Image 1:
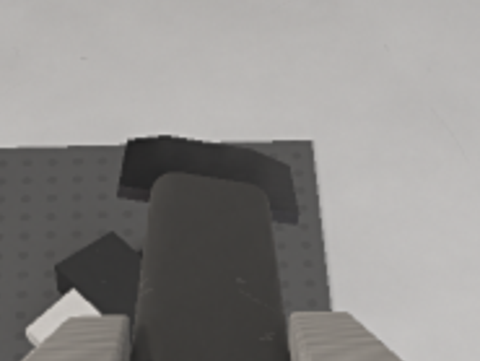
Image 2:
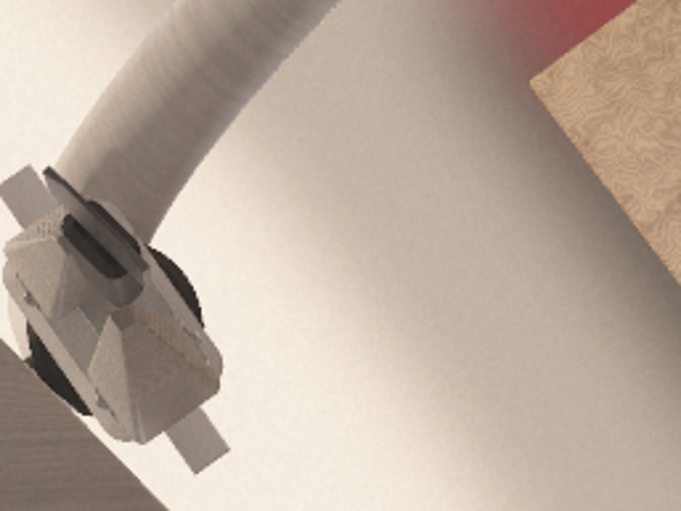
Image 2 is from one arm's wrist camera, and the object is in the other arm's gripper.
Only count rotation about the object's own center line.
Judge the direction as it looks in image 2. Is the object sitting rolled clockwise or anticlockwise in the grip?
anticlockwise
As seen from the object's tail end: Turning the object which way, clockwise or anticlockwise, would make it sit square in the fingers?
anticlockwise
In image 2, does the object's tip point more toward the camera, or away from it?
toward
